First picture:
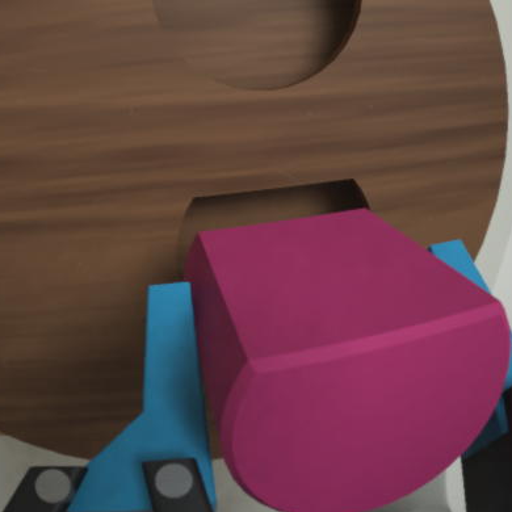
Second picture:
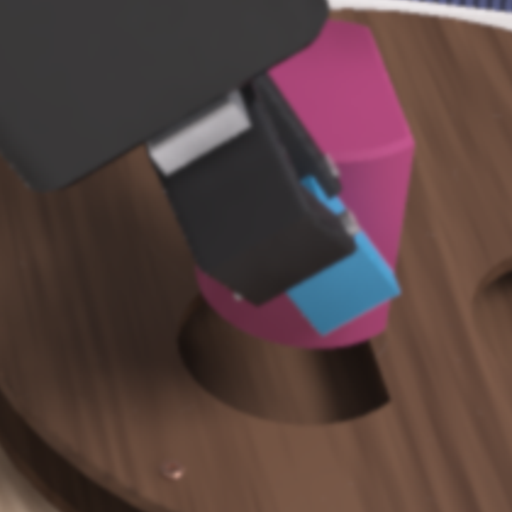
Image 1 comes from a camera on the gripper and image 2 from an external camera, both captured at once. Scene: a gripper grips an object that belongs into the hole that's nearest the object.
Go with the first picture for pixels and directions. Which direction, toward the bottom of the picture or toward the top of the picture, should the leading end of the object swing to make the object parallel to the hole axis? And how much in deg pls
0°
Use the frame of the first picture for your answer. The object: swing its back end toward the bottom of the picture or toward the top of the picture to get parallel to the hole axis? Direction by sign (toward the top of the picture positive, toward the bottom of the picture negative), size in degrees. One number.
0
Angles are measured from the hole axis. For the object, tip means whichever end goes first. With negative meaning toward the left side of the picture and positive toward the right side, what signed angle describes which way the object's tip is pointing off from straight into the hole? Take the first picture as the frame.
-2°
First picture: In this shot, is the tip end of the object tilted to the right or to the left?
It's tilted to the left.
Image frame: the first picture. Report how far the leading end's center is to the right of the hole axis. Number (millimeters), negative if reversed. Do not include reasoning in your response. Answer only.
-2.1
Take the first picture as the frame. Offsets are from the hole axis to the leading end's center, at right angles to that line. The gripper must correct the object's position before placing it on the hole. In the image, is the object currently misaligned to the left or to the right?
To the left
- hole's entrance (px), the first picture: x=278, y=248
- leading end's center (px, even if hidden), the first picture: x=285, y=273
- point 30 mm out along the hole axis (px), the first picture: x=318, y=309
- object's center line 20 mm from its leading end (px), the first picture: x=318, y=320
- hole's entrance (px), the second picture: x=296, y=342
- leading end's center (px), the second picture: x=303, y=277
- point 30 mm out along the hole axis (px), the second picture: x=310, y=220
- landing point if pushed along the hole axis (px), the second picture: x=296, y=335
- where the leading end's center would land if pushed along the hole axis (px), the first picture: x=269, y=247
